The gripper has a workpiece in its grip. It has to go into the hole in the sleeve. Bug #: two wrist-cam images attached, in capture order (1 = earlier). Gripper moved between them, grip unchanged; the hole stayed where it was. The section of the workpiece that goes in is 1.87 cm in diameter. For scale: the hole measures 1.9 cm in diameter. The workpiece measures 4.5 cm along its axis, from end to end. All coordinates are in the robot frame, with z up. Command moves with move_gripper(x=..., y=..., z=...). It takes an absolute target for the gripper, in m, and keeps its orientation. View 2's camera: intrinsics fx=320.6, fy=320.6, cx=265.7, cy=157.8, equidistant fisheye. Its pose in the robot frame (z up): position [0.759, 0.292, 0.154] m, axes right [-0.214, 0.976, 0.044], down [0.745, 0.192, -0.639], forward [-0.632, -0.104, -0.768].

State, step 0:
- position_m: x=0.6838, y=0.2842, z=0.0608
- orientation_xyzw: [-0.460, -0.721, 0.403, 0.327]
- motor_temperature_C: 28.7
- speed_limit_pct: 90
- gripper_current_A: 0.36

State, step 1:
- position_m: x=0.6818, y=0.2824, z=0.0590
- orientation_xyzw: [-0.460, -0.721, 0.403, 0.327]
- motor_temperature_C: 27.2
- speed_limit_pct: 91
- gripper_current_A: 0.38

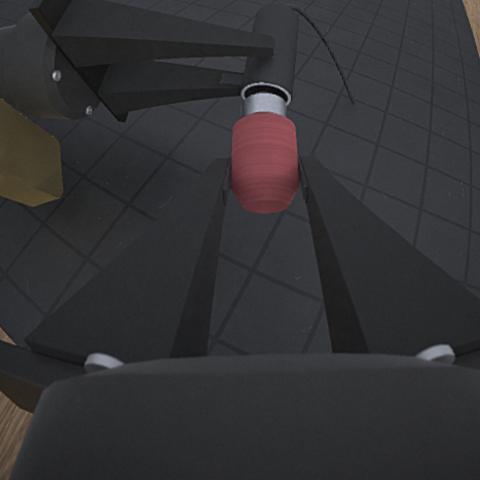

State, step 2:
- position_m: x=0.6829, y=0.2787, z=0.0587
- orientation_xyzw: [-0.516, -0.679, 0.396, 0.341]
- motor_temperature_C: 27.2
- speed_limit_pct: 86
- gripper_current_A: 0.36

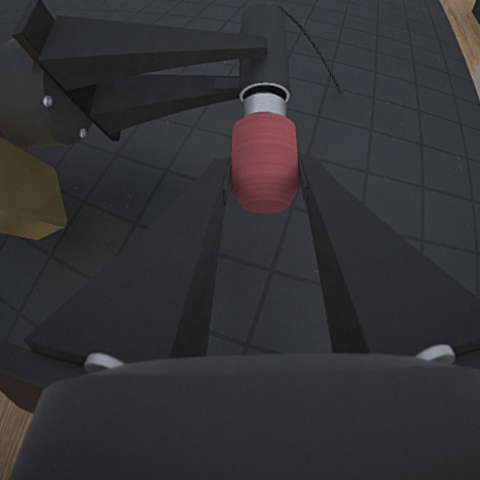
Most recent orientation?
[-0.516, -0.679, 0.396, 0.341]
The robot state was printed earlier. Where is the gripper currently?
x=0.6829, y=0.2787, z=0.0587
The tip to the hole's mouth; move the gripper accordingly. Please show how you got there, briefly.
Now at x=0.6829, y=0.2787, z=0.0587
Move by x=-0.0042, y=-0.0004, z=-0.0008
x: 0.6829 - 0.0042 = 0.6787
y: 0.2787 - 0.0004 = 0.2783
z: 0.0587 - 0.0008 = 0.0579
Answer: move_gripper(x=0.6787, y=0.2783, z=0.0579)
